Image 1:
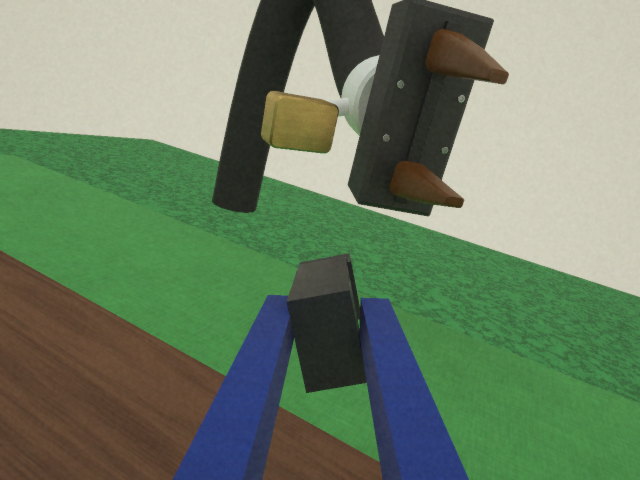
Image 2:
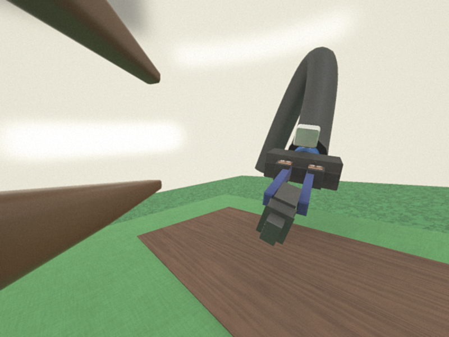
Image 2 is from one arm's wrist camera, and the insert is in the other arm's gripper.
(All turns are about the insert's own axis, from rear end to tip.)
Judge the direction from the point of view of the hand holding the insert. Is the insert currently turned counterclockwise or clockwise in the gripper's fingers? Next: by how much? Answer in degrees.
13° counterclockwise
